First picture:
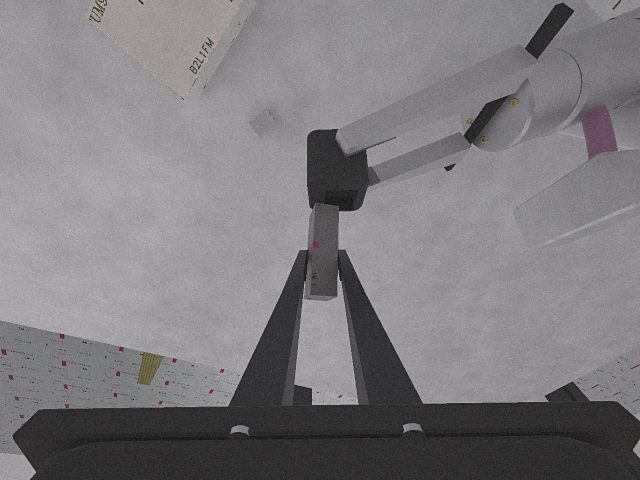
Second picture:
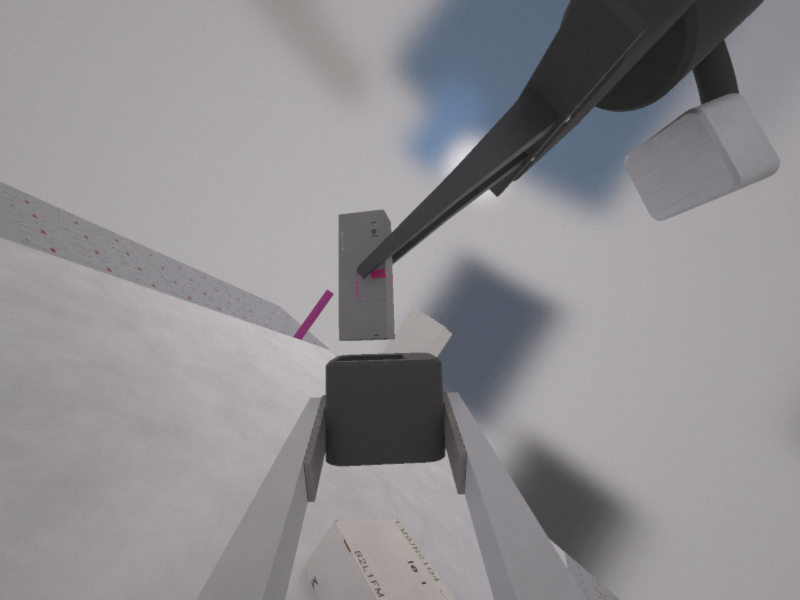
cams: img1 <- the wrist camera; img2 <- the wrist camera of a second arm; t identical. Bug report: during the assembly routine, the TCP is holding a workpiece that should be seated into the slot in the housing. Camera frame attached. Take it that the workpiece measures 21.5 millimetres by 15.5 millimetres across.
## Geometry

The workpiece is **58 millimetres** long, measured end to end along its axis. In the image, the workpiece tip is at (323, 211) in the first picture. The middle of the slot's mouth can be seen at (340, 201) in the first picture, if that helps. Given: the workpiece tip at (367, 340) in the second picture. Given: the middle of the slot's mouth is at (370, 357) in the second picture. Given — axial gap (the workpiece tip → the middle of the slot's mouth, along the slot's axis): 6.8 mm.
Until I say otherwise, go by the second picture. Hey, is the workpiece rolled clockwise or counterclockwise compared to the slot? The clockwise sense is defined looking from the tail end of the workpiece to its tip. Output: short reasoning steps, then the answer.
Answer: Across its tip, its midline runs from (345, 340) to (391, 339)
Matched to the slot, that would run from (343, 340) to (391, 339)
So it's rolled about 13° clockwise
Final answer: Clockwise
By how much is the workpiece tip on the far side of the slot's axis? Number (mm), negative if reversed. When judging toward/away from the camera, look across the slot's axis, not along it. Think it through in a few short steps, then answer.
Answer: The second picture: tip at (367, 340), slot at (370, 357)
The first picture: tip at (323, 211), slot at (340, 201)
Let g be the gap along the axis, d the offset away from the second picture's camera, and s the offset to the right in the second picture
s ≈ -1.1 mm
In the second picture it looks 7.8 mm out along the axis: 1.0 g + 0.09 d = 7.8
In the first picture it looks -11.7 mm across the axis (right is positive): -1.0 d + 0.04 s = -11.7
Solving: g = 6.8 mm, d = 11.7 mm
Final answer: 11.7
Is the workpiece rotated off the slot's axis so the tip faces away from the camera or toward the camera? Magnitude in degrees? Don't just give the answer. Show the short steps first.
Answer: If it were straight, the workpiece would be seen about 88° from end-on
It's seen about 91° from end-on
Its tail end leans 91 - 88 = 3° away from the camera, so its tip points toward the camera
Final answer: Toward, 3 deg
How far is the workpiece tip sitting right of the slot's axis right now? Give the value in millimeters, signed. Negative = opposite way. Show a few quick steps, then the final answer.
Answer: Tip at (367, 340), slot at (370, 357)
Gap along the axis ≈ 6.8 mm
Pushed straight in, it lands at (368, 355)
Its miss has a component of 2.6 px left
Scale that way ≈ 2.35 px/mm
Offset = 2.6 / 2.35 = 1.1 mm
Final answer: -1.1
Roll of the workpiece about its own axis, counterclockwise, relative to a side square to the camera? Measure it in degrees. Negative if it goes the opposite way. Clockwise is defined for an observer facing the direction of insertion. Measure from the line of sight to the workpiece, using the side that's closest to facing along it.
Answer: -16
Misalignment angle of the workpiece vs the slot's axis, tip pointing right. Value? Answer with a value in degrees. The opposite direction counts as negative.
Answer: 0
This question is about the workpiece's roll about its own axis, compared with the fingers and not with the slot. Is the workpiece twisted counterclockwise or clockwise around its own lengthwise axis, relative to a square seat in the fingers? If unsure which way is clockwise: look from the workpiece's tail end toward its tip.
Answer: Clockwise
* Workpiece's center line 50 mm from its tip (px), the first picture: (320, 285)
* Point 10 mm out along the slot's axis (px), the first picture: (340, 214)
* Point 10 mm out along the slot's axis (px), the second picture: (370, 333)
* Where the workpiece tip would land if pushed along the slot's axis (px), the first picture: (323, 202)
